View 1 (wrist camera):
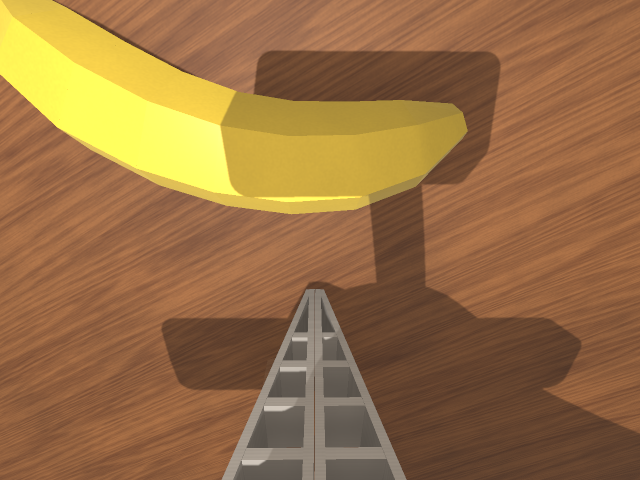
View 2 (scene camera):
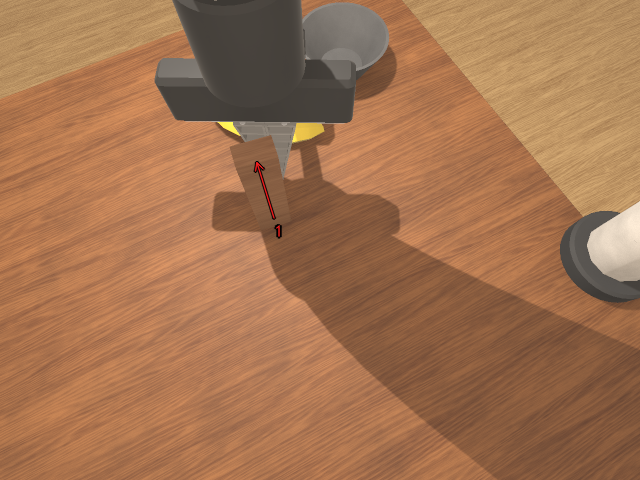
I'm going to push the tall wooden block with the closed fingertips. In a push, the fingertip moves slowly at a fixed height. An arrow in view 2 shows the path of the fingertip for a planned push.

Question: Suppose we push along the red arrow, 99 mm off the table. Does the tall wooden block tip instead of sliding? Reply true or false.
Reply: true

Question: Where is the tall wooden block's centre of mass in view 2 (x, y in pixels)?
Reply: (265, 189)
